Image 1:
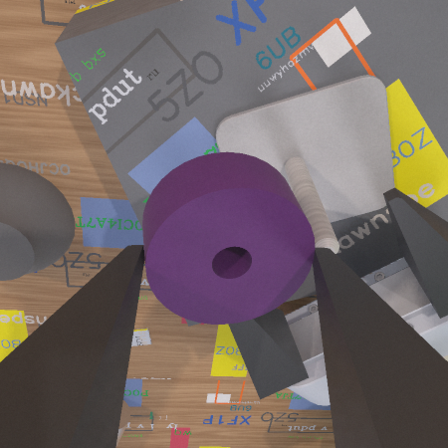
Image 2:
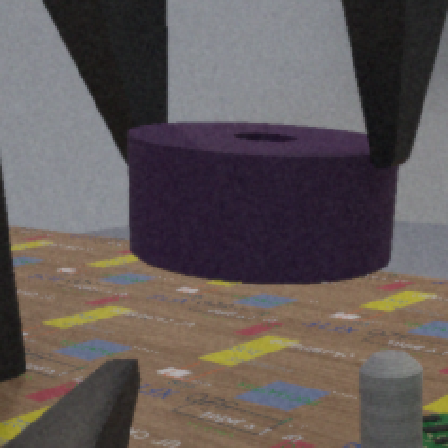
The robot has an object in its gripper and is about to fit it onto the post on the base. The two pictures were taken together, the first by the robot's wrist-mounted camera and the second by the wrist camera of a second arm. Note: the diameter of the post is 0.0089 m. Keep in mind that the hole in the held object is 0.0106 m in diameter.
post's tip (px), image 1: (327, 252)
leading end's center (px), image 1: (220, 222)
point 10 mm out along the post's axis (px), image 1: (334, 271)
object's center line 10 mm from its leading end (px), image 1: (226, 242)
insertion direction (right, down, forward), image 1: [-0.06, -0.62, 0.79]
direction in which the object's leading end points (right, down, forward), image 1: [-0.16, -0.61, 0.78]
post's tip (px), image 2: (390, 354)
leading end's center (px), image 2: (261, 250)
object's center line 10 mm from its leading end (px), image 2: (263, 191)
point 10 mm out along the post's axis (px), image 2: (390, 283)
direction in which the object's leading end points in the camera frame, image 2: [-0.06, 0.93, 0.36]
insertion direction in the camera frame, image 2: [0.03, 0.95, 0.31]
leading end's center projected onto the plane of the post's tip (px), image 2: (264, 301)
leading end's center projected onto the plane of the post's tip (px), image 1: (218, 206)
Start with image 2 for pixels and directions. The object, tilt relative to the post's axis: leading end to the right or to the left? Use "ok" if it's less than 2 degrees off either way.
left
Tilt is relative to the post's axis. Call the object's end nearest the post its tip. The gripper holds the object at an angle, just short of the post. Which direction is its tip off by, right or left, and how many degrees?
Left, 5 degrees
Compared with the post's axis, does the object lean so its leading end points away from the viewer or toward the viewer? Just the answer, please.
away
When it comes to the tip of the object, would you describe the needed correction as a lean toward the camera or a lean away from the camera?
Toward
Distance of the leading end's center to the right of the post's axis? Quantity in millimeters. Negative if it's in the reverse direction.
-19
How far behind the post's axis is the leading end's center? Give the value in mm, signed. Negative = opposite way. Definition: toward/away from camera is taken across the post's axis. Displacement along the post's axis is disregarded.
36
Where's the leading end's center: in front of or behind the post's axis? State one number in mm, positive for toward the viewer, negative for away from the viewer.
-36
